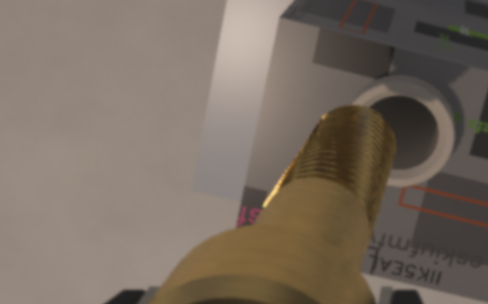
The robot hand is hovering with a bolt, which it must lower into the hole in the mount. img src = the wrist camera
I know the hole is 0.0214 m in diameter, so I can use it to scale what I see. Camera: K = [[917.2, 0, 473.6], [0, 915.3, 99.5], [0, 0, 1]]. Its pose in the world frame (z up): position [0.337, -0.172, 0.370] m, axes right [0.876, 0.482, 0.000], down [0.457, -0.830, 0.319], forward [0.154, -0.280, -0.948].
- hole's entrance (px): (398, 135)
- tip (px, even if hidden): (354, 143)
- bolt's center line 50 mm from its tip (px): (317, 225)
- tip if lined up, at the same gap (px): (388, 180)
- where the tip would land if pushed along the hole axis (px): (368, 102)

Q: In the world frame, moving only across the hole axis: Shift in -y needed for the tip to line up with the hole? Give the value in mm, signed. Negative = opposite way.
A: 4.5

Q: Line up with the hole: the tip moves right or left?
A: right

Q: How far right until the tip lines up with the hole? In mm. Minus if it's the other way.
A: 10.0

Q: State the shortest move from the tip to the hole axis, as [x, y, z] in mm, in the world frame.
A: [11.2, -4.5, 0.0]

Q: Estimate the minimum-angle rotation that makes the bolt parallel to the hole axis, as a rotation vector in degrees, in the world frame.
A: [4, 2, 0]

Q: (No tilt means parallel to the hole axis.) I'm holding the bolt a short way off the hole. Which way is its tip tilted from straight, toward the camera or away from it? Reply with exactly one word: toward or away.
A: away

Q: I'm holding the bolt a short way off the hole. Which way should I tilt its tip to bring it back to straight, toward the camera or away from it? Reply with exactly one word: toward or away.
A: toward

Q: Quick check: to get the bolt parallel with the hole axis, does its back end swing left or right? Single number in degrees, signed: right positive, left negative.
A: 2

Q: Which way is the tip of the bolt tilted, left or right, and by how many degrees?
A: Right, 2 degrees

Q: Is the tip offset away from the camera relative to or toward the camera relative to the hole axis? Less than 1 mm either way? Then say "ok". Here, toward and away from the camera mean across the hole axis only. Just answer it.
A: toward

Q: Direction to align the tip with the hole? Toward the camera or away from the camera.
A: away
